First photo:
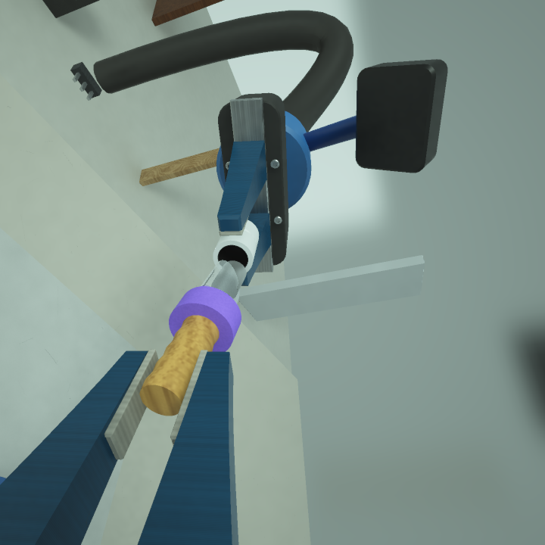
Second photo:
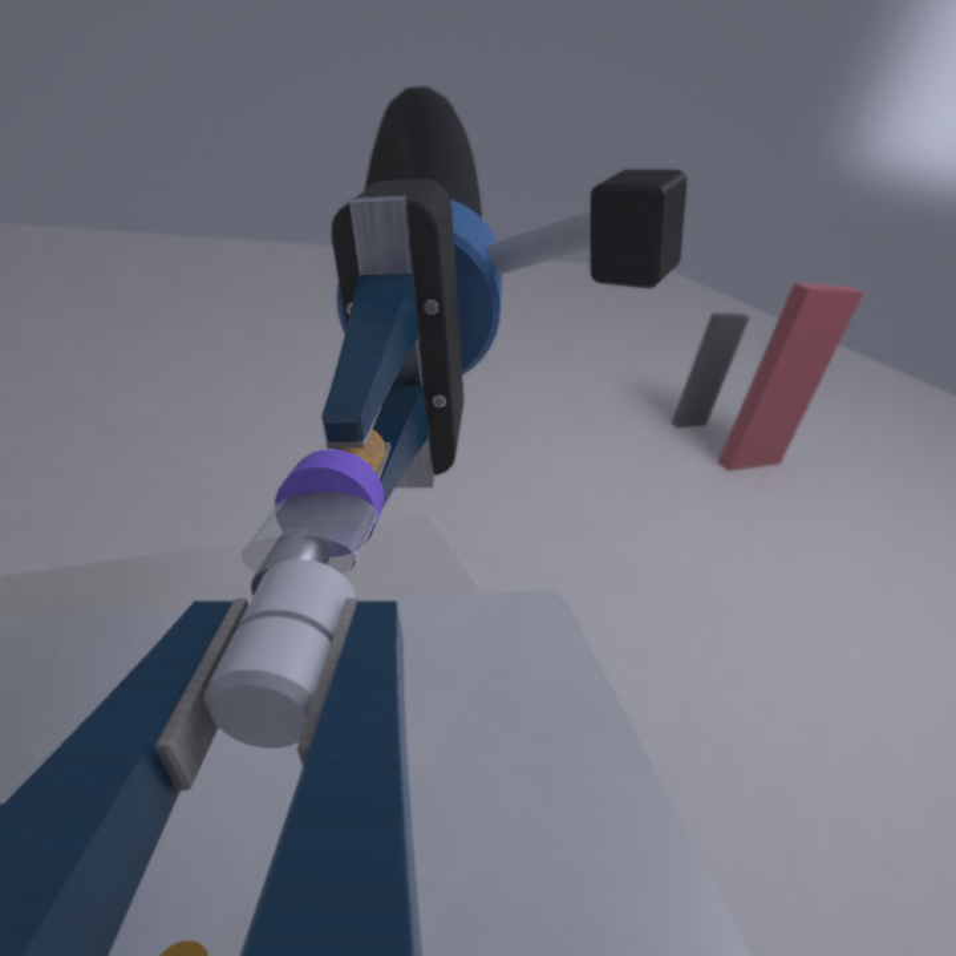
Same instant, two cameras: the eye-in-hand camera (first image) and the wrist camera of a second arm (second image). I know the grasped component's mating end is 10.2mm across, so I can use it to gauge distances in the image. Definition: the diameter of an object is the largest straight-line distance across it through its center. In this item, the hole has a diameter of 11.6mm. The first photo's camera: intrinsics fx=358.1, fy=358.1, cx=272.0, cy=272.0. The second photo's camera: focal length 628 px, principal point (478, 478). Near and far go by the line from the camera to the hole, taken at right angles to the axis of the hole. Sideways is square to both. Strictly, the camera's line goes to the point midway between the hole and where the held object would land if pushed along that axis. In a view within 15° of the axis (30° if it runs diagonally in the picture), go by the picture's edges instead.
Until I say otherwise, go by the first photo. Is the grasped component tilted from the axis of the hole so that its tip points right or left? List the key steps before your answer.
Tip at (234, 271)
50 mm back along its center line: (185, 358)
If it were straight, that would be at (205, 359)
The difference has a component of 20.2 px left
At about 3.51 px/mm, that's 20.2 / 3.51 = 5.8 mm
Its tail end leans asin(5.8 / 50) = 7° that way, so its tip points right
Final answer: Right

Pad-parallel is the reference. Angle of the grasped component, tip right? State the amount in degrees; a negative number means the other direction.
7

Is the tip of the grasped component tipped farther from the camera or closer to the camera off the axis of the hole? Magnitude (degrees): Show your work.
Tip at (234, 271)
50 mm back along its center line: (185, 358)
If it were straight, that would be at (205, 359)
The difference has a component of 5.6 px farther from the camera
At about 2.48 px/mm, that's 5.6 / 2.48 = 2.3 mm
Its tail end leans asin(2.3 / 50) = 3° that way, so its tip points closer to the camera
Final answer: 3° closer

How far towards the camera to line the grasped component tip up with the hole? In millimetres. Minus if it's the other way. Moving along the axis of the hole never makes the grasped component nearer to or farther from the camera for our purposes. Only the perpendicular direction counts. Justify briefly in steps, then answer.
The first photo: tip at (234, 271), hole at (232, 258)
The second photo: tip at (279, 592), hole at (308, 596)
Let g be the gap along the axis, d the offset away from the first photo's camera, and s the offset to the right in the first photo
s ≈ 2.2 mm
In the first photo it looks 4.5 mm out along the axis: 0.51 g + 0.86 d - 0.01 s = 4.5
In the second photo it looks -1.0 mm out along the axis: 0.72 g - 0.52 d + 0.46 s = -1.0
Solving: g = 0.7 mm, d = 4.8 mm
Final answer: 4.8

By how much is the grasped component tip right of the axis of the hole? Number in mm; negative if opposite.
2.2

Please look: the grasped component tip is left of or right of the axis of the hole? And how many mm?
2.2 mm right
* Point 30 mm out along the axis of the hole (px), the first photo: (217, 302)
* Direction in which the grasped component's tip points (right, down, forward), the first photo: [0.20, -0.51, 0.84]
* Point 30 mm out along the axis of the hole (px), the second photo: (348, 497)
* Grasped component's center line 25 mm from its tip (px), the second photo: (320, 521)
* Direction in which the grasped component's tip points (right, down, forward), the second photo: [-0.06, 0.42, -0.90]
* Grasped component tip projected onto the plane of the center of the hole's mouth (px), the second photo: (277, 595)
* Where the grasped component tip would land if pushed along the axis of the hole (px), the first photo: (234, 270)
